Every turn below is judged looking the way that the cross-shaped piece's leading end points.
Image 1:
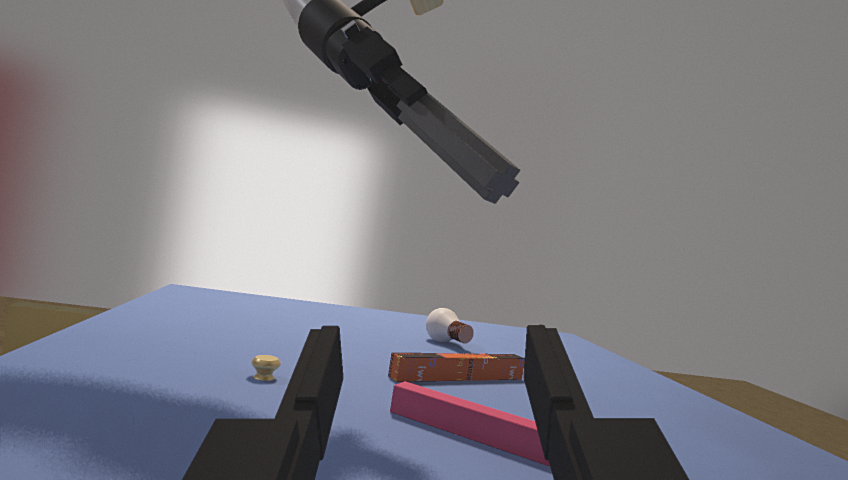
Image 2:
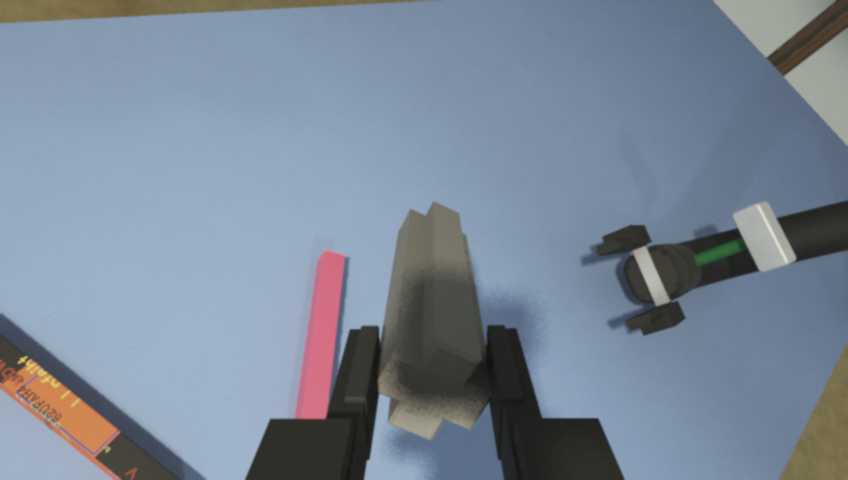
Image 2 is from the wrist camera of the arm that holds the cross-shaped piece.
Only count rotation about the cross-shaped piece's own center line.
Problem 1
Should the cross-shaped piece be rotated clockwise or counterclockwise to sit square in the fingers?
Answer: counterclockwise
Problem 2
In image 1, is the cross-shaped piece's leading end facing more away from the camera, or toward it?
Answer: toward
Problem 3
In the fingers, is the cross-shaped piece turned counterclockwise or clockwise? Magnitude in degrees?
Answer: 27 degrees clockwise
